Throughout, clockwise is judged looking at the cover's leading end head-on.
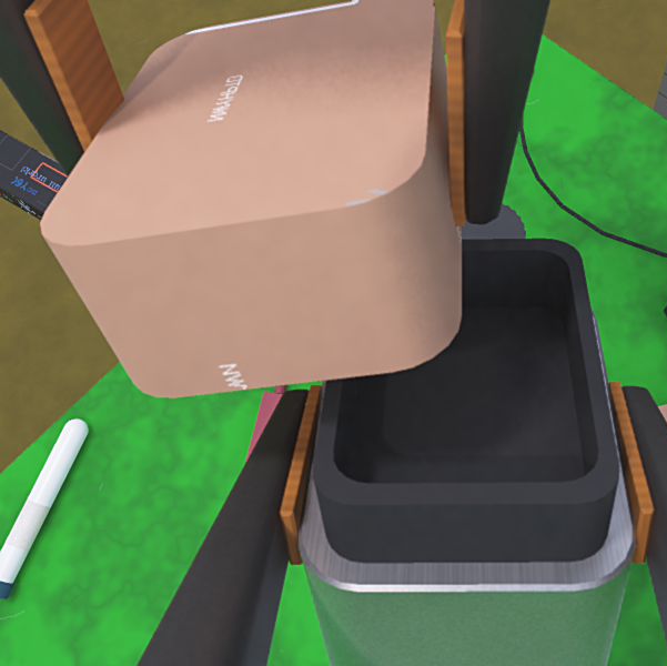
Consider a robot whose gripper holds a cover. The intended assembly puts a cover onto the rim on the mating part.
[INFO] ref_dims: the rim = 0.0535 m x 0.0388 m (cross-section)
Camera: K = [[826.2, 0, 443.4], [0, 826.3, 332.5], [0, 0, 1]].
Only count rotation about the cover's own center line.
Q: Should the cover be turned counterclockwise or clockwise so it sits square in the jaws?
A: counterclockwise
